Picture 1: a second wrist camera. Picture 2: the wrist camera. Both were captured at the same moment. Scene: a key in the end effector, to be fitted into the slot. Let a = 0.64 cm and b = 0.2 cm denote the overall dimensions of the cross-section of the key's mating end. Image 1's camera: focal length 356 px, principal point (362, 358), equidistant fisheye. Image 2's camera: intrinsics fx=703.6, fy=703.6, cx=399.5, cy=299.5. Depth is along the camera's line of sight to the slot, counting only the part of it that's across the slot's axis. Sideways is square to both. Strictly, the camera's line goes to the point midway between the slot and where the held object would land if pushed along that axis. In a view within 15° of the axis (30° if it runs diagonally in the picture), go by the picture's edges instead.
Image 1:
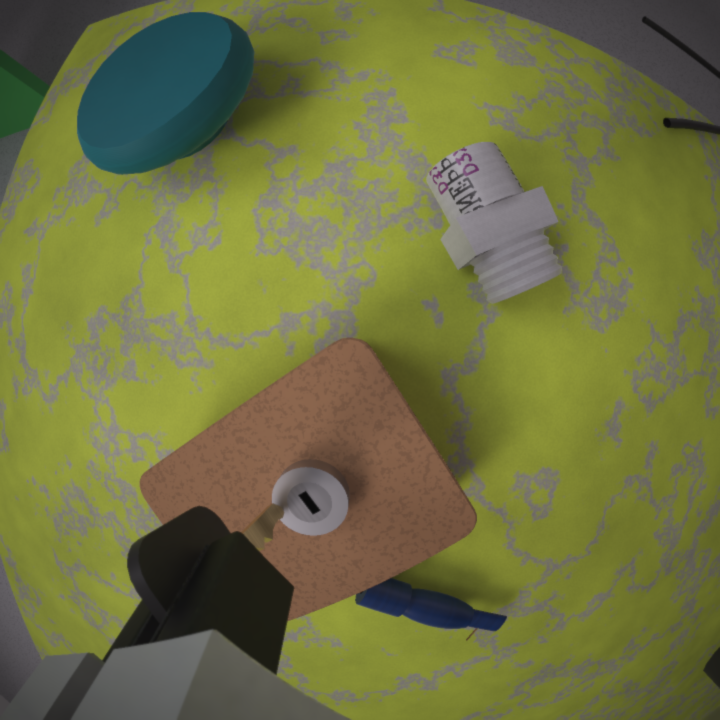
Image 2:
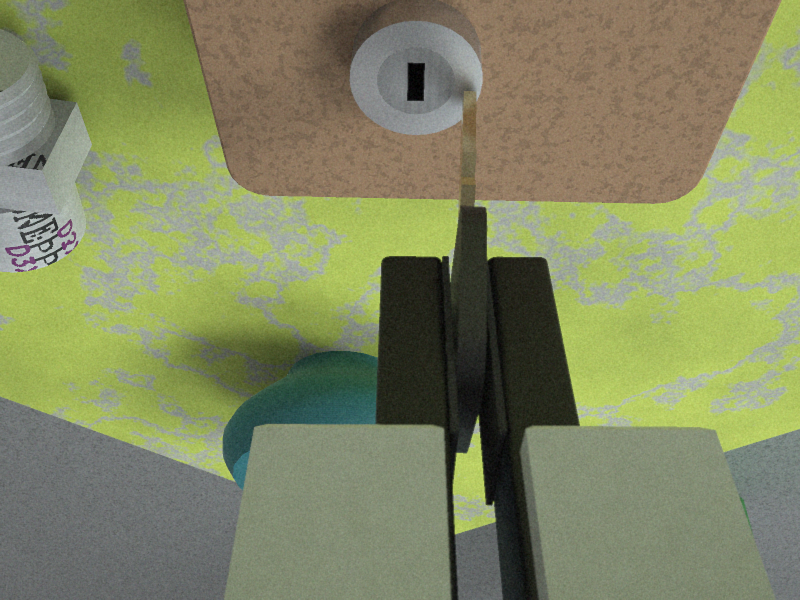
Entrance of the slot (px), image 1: (309, 502)
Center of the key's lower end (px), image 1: (279, 510)
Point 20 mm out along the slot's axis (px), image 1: (295, 540)
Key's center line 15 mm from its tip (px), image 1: (262, 531)
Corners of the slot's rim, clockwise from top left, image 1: (297, 495), (305, 490), (320, 510), (312, 514)
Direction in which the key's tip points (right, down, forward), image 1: [0.06, 0.08, 1.00]
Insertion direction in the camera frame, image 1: [0.02, -0.05, 1.00]
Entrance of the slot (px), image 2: (415, 82)
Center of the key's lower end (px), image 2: (469, 95)
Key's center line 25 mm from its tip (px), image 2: (466, 221)
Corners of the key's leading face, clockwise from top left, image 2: (463, 90), (476, 91), (475, 100), (462, 99)
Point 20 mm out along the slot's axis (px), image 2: (412, 167)
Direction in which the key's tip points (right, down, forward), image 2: [0.07, -0.86, 0.50]
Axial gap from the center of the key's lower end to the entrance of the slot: 0.3 mm
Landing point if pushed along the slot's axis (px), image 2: (469, 94)
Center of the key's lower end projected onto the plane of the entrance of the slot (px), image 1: (280, 510)
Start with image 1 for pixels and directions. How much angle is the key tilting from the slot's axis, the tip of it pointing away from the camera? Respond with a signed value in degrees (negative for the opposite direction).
6
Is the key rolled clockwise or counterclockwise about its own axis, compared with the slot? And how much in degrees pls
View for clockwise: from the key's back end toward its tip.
1° clockwise
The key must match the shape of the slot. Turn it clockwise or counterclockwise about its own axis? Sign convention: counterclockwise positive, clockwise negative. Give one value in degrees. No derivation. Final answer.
1
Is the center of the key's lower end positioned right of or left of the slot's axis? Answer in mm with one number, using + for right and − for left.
-6.5
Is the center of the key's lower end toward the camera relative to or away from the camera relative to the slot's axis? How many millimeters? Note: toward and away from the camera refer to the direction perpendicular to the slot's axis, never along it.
6.1 mm away
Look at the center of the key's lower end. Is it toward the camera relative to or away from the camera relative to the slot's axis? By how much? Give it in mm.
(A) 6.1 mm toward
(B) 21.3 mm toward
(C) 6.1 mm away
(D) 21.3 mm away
C
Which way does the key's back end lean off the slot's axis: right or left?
Left
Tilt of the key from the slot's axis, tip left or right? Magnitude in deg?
5° right
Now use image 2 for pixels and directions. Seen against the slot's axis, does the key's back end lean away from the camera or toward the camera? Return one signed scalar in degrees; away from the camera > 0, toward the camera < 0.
7
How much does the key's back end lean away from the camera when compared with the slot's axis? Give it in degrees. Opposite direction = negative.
7
